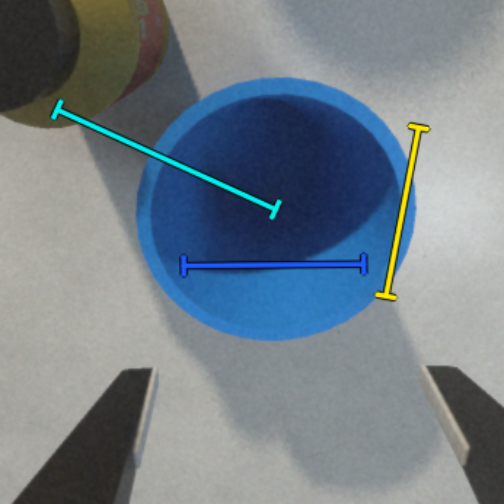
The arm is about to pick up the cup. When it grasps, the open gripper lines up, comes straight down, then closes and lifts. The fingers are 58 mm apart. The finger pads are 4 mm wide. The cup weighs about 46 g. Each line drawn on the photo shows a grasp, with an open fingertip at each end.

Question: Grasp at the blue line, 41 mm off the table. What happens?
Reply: It slips out as the fingers close.
